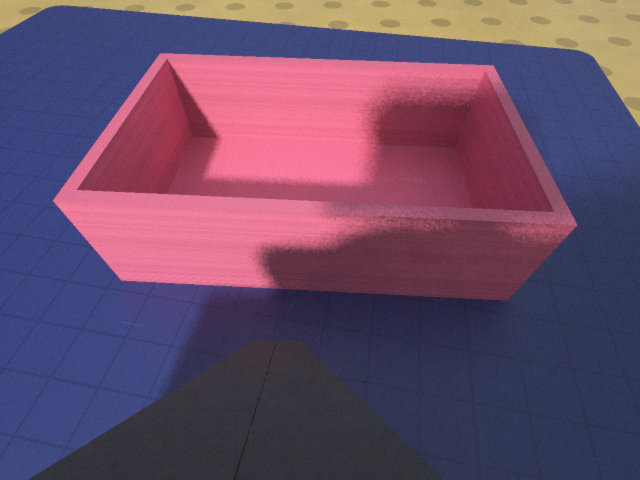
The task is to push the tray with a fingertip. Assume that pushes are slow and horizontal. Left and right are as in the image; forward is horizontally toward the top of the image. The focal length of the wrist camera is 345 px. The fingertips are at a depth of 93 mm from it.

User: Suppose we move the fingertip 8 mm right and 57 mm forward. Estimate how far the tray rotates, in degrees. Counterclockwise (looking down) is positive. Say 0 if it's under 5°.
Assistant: 0
